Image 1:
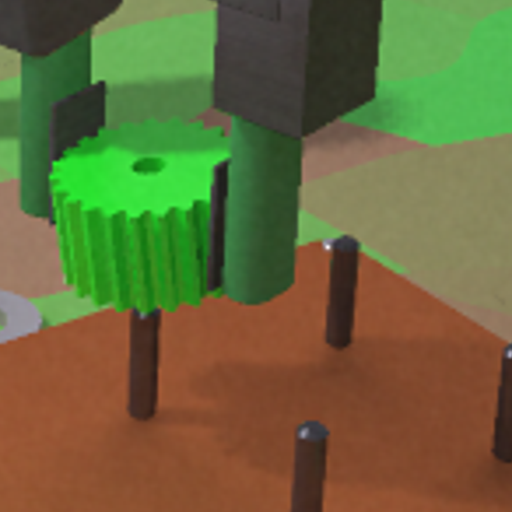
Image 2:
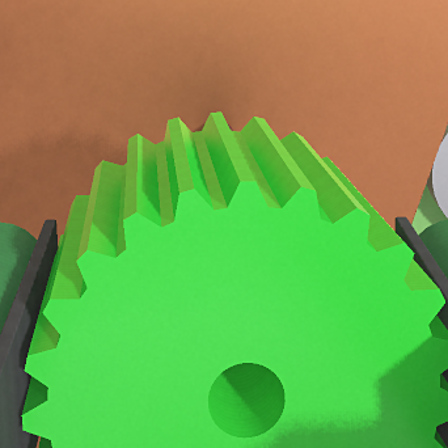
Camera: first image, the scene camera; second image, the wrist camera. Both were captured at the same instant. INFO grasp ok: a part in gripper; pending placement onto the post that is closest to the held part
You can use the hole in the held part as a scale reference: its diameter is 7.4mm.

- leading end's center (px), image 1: [159, 260]
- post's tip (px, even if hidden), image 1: [146, 305]
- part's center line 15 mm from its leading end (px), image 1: [152, 200]
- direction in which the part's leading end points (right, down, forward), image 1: [0.09, 0.89, 0.45]
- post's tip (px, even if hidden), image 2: [227, 212]
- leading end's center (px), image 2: [215, 268]
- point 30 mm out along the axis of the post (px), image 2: [250, 375]
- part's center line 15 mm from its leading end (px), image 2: [233, 342]
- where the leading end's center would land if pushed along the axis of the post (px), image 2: [211, 217]
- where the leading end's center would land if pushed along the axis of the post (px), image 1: [157, 308]
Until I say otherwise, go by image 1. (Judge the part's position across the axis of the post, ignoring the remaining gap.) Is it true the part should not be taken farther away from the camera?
No
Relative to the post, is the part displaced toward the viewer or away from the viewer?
Toward the viewer
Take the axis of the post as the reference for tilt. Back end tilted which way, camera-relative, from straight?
Toward the camera.
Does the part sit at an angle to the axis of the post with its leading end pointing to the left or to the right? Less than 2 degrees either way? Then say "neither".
right
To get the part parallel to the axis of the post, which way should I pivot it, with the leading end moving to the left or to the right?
left
